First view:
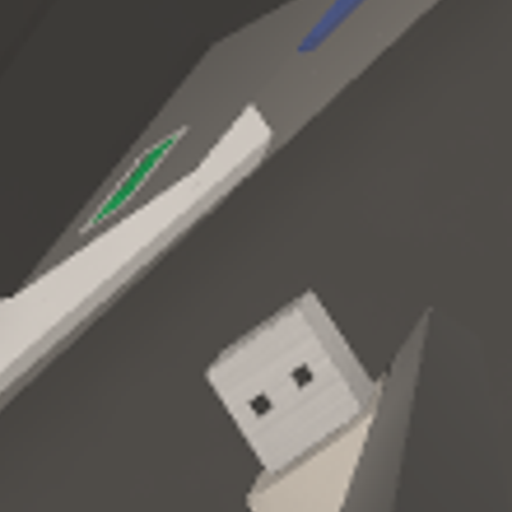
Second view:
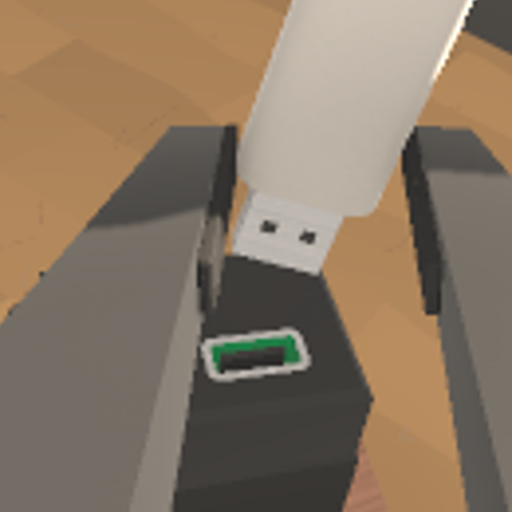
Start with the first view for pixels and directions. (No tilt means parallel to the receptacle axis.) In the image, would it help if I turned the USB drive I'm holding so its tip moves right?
No
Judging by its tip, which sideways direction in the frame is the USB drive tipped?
Right
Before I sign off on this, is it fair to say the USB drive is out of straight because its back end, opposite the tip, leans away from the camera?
Yes
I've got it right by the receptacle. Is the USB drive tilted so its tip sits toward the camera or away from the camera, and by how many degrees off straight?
Tip toward the camera, 11°
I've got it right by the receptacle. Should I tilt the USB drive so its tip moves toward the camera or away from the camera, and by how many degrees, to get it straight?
Tip away from the camera, 11°
